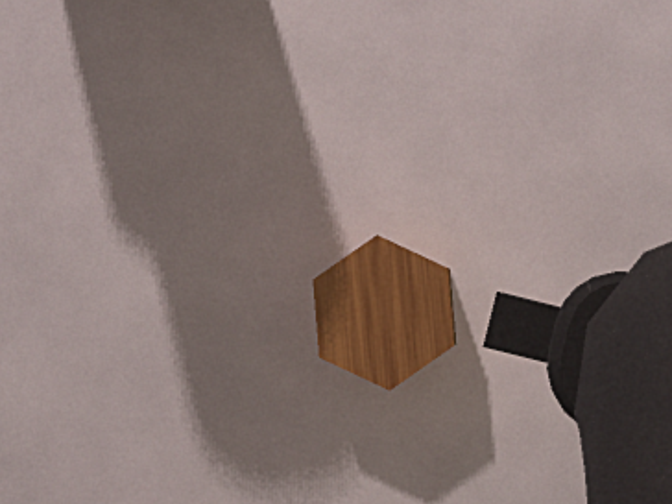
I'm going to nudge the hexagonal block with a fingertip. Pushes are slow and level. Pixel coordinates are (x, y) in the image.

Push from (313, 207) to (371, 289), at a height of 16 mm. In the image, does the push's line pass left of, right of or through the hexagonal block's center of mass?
Through it

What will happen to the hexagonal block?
It slides along with almost no turn.
